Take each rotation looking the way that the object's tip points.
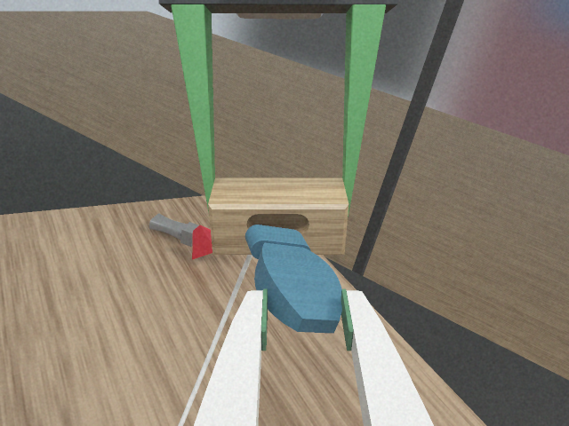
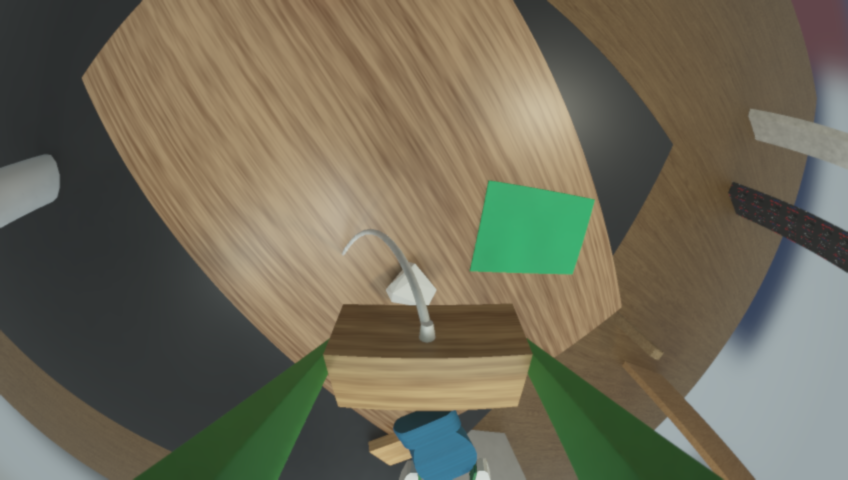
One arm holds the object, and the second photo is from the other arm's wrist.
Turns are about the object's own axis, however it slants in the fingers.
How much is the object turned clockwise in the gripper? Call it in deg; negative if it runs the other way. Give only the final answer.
18
